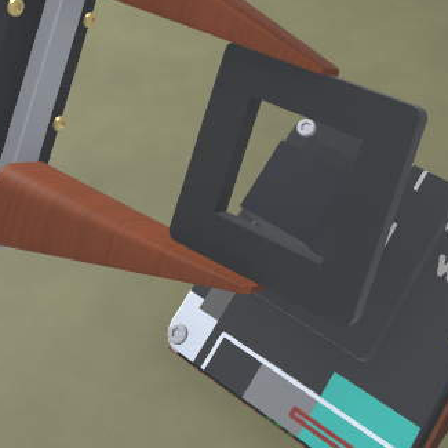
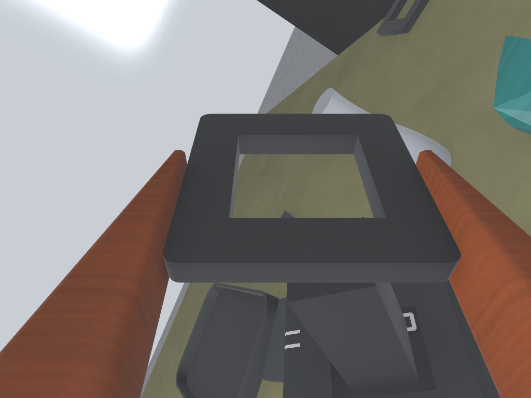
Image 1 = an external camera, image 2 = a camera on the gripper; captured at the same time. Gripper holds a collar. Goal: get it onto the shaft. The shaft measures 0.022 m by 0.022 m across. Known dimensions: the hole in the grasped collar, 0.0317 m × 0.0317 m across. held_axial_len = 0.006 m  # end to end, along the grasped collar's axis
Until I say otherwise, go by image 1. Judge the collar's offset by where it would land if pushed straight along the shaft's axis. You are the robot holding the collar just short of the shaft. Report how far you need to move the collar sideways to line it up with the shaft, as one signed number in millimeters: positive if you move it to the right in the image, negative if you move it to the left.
-6.0 mm

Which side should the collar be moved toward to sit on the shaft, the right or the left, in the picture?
left

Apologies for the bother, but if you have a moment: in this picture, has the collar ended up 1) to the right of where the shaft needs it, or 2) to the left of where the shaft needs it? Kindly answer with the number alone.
1

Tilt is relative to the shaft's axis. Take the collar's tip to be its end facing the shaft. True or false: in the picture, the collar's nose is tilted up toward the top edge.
True

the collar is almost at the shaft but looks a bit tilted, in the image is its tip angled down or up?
its tip is angled up.

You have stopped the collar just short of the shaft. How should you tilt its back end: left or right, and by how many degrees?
Right, 12.1°

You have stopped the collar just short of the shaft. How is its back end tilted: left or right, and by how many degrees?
Left, 12.1°

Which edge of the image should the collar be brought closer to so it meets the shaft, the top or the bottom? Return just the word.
top

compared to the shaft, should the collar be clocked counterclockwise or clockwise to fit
clockwise

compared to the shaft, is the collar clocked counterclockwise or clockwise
counterclockwise

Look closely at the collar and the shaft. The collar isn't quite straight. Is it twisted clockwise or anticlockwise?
anticlockwise
